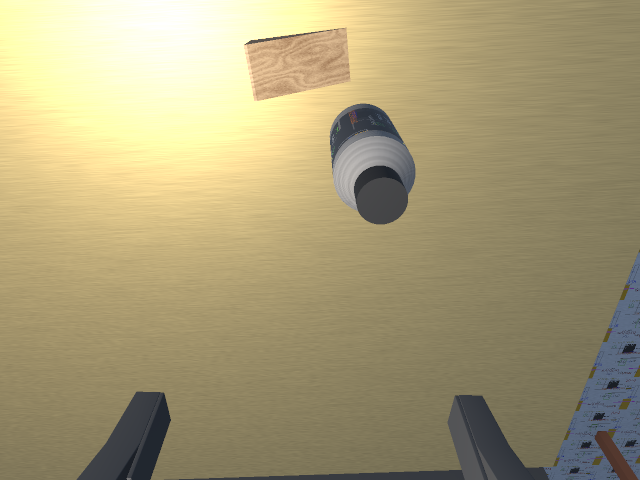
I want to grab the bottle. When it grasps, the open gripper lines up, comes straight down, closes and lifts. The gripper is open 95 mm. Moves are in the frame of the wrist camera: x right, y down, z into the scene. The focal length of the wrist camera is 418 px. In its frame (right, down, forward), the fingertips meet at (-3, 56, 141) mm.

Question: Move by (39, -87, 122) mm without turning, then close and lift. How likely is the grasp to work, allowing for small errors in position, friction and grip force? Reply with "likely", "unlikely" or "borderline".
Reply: likely

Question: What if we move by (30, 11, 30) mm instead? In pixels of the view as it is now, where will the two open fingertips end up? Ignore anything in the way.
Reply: (269, 404) and (502, 407)

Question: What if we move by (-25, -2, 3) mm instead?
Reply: (99, 395) and (376, 398)

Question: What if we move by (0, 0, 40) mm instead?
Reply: (201, 369) and (421, 371)
